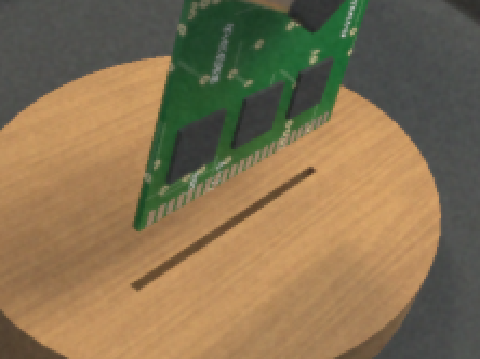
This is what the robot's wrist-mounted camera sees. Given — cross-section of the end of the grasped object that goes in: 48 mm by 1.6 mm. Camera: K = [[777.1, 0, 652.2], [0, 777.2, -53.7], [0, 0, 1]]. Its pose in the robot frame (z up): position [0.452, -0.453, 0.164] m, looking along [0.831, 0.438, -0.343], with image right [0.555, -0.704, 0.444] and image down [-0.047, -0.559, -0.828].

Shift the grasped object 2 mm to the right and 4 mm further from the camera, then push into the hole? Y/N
No. Swing the grasped object's top 2.8 degrees to the right, pivoting on its lower end. Then make that move, and guide it straight in.

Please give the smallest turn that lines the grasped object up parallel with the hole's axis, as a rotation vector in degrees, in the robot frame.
[3, 1, 0]

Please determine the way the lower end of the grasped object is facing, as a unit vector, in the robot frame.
[0.02, -0.05, -1.00]

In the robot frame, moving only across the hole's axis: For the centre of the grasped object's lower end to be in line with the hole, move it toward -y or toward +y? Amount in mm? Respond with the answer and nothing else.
2 mm +y

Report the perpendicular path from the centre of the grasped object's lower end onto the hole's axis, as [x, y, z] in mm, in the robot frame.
[4.0, 1.6, 0.0]
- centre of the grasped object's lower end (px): x=243, y=167
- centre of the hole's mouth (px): x=235, y=220
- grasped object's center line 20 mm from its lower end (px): x=265, y=91
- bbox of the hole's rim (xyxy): [129, 166, 317, 291]
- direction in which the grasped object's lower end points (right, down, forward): [-0.39, 0.85, 0.34]
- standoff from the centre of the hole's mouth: 19 mm
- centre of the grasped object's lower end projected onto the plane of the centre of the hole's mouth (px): x=220, y=232
